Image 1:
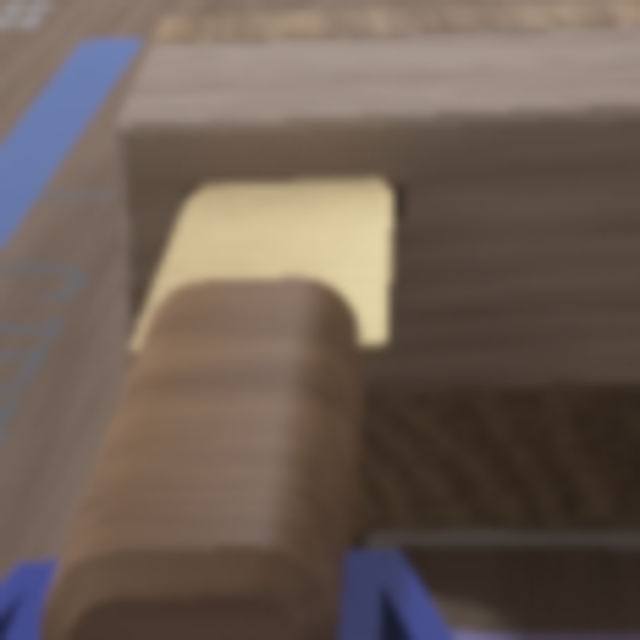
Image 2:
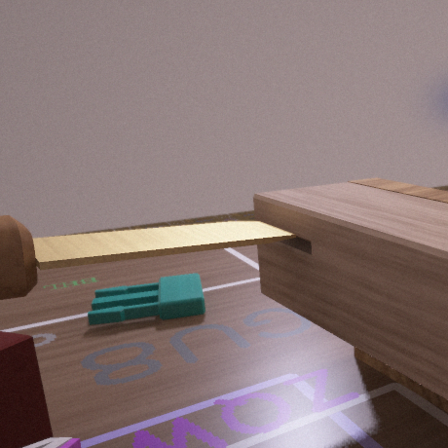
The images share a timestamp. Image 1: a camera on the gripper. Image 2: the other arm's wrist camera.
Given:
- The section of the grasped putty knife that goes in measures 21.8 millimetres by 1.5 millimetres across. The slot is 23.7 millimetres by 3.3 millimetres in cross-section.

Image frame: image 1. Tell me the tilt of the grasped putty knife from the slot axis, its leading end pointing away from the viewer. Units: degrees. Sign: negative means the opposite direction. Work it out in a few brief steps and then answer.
If it were straight, the grasped putty knife would be seen about 19° from end-on
It's seen about 15° from end-on
Its back end leans 19 - 15 = 4° toward the viewer, so its leading end points away from the viewer
Answer: 4
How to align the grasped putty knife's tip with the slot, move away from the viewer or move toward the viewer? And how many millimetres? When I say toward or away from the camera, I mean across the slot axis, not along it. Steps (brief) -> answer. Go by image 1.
Image 1: leading end at (293, 185), slot at (295, 210)
Image 2: leading end at (277, 229), slot at (287, 240)
Let g be the gap along the axis, d the offset away from image 1's camera, and s the offset to the right in image 1
s ≈ -0.8 mm
In image 1 it looks -2.4 mm out along the axis: 0.34 g + 0.94 d = -2.4
In image 2 it looks 1.9 mm out along the axis: 0.9 g + 0.22 d - 0.38 s = 1.9
Solving: g = 2.6 mm, d = -3.5 mm
Answer: Away, 3.5 mm
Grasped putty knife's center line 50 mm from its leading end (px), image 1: (259, 346)
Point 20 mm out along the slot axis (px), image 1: (282, 280)
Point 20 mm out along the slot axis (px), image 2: (211, 254)
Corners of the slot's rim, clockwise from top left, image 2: (266, 226), (309, 243), (310, 256), (267, 238)
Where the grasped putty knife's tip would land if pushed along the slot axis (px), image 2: (286, 227)
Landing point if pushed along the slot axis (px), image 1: (295, 177)
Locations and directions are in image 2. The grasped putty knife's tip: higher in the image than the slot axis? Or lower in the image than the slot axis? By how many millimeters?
Higher, 3.4 mm
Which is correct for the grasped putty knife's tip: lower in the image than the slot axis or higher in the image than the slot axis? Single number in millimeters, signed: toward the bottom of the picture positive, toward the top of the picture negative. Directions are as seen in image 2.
-3.4
